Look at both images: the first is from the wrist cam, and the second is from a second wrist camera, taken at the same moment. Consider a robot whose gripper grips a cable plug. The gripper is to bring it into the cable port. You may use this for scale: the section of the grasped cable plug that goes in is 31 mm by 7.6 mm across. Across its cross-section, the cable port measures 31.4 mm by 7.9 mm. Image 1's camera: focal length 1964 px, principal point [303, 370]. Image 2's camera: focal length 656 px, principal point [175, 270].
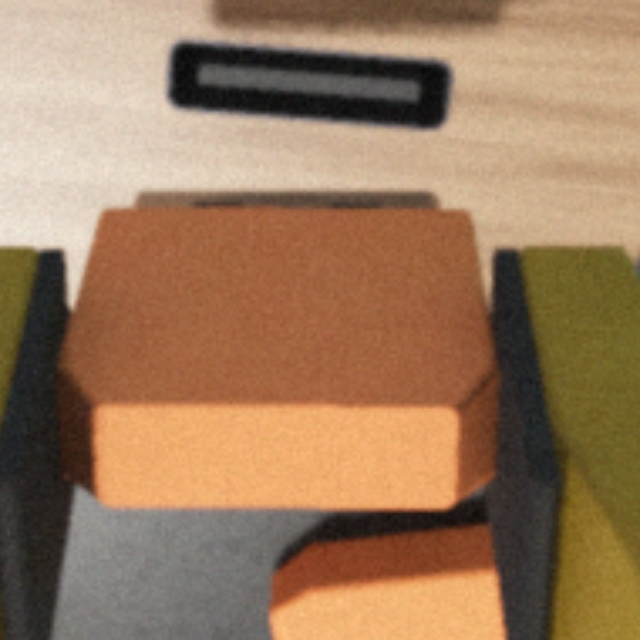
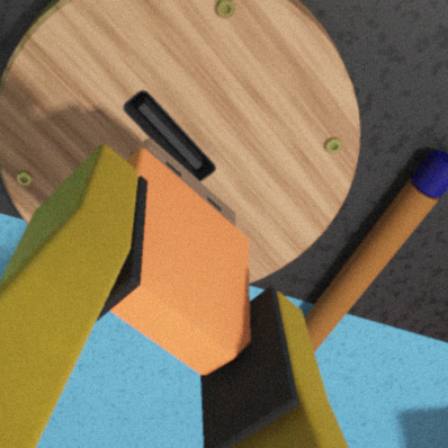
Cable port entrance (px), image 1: [309, 85]
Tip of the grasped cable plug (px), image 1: [287, 224]
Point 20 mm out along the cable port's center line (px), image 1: [308, 157]
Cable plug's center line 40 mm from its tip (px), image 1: [278, 405]
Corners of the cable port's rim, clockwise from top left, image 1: [171, 41], [451, 63], [443, 129], [168, 107]
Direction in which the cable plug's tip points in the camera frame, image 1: [0.01, -0.44, 0.90]
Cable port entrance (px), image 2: [170, 138]
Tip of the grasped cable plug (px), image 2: [184, 185]
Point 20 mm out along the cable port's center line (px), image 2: [167, 175]
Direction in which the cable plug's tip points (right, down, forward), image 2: [0.07, -0.66, 0.75]
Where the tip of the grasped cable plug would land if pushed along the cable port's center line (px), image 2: [186, 134]
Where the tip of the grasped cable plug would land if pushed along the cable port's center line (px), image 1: [290, 119]
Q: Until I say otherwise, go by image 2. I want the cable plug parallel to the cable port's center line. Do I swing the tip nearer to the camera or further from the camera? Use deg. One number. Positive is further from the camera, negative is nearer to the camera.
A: +3
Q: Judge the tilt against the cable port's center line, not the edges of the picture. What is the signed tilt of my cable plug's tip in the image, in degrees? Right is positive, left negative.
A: 2°
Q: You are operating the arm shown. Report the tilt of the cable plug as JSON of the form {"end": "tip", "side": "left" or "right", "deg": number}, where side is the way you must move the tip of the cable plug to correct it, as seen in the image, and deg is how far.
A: {"end": "tip", "side": "left", "deg": 2}
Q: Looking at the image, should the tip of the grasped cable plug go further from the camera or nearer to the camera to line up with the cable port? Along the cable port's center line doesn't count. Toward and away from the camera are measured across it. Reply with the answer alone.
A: Further
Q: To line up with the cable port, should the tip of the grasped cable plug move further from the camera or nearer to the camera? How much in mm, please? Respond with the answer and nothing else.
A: Further, 2 mm
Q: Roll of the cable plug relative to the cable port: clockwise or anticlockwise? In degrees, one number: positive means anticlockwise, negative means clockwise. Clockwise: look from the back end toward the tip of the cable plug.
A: +5
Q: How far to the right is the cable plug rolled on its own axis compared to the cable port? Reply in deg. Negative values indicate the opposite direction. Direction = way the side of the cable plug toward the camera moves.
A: -5
